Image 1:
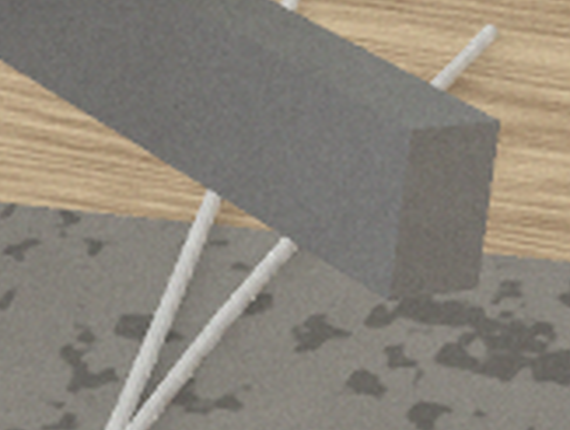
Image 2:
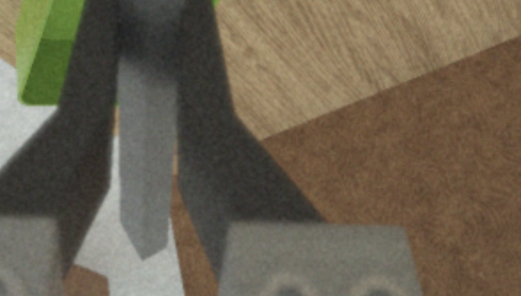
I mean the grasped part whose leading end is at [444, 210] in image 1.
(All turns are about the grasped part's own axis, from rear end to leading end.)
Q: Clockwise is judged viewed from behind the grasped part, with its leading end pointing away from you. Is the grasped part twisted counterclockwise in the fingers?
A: yes

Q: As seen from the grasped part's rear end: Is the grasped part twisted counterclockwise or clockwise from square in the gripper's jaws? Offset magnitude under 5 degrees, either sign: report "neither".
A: counterclockwise

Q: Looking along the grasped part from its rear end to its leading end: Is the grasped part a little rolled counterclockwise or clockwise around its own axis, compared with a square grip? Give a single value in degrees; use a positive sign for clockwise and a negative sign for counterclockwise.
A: -31

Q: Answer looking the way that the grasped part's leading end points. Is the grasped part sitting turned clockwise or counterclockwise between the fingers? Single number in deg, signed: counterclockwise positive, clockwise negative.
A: 31
